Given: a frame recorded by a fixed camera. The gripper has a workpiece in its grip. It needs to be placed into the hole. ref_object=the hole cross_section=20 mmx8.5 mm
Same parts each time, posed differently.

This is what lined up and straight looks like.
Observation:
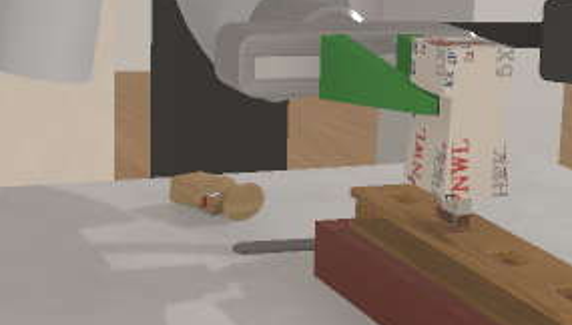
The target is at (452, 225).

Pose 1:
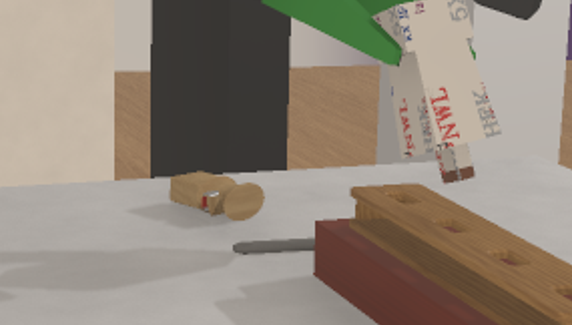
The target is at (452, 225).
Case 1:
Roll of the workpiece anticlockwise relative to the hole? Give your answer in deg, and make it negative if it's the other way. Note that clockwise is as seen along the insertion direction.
-1
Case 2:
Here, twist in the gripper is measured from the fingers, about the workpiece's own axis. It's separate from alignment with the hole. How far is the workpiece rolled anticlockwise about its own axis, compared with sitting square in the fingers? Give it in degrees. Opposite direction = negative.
-12

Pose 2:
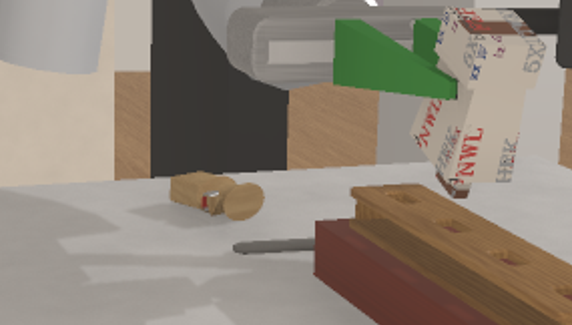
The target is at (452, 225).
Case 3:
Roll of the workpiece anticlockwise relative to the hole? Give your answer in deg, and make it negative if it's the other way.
1
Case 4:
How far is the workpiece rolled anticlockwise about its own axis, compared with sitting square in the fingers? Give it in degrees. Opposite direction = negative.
0

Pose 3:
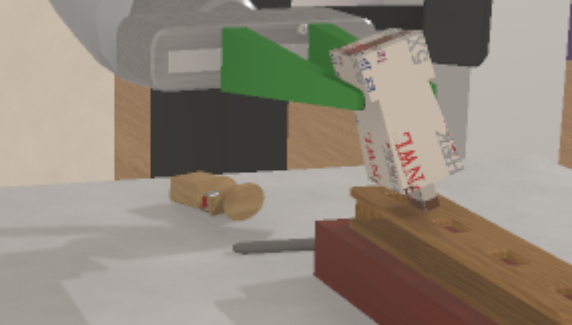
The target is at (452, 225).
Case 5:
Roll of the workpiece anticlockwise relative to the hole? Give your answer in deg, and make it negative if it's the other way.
0
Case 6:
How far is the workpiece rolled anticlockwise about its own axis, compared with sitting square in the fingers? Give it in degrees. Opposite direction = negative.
-12

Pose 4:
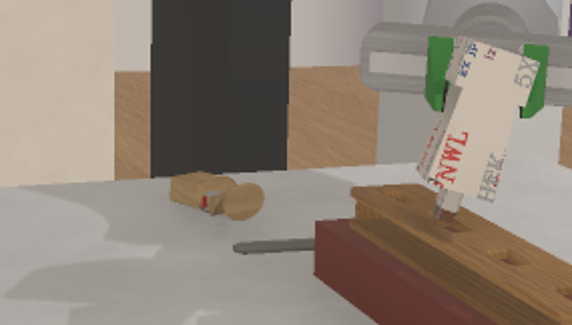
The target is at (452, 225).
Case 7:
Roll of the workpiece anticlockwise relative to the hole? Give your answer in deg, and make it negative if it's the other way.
-20
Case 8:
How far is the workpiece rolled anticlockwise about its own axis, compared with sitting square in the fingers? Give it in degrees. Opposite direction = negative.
10

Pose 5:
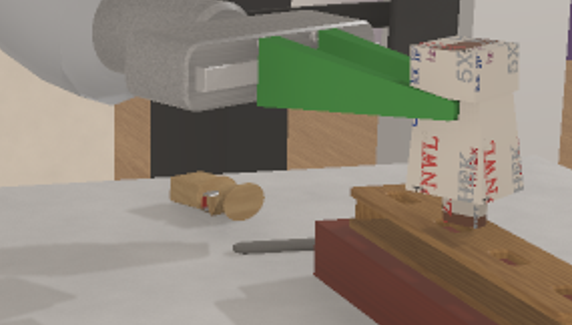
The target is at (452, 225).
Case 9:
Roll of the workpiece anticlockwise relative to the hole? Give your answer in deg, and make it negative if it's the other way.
27
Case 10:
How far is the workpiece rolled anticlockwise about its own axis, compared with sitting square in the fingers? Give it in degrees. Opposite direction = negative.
0
